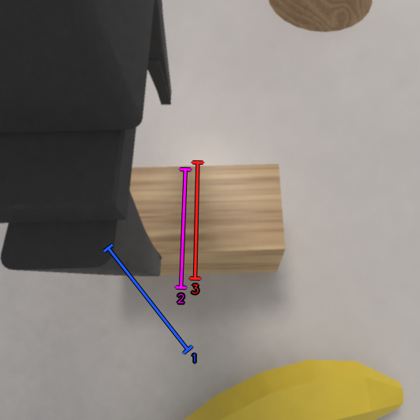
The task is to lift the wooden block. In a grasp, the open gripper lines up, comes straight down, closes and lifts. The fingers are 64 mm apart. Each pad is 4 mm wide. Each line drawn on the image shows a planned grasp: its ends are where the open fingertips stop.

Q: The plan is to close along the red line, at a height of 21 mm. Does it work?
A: Yes.
